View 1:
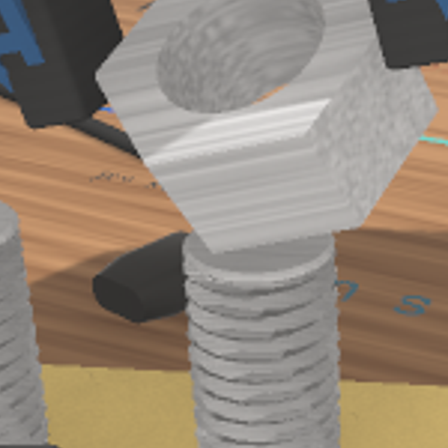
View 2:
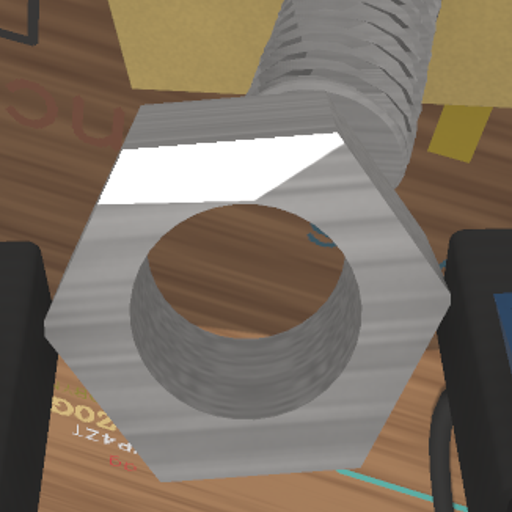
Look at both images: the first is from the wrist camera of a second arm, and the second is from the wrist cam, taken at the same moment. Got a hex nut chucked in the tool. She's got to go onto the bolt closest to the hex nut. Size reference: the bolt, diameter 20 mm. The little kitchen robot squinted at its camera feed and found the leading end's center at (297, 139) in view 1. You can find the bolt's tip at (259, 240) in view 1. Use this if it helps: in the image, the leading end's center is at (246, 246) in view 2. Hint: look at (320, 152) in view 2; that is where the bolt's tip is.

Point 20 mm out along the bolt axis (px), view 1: (251, 92)
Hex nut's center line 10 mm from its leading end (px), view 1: (264, 85)
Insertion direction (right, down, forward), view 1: [-0.05, 0.89, 0.46]
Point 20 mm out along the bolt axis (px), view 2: (280, 291)
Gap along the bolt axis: 13.8 mm
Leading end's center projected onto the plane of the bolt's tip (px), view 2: (275, 156)
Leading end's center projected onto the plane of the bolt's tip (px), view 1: (301, 238)
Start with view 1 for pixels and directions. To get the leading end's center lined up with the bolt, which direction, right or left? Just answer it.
Left
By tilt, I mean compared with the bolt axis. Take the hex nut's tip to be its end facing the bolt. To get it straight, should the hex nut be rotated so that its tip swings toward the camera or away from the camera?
Toward the camera
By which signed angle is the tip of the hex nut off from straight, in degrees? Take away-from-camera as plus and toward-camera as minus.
+24°
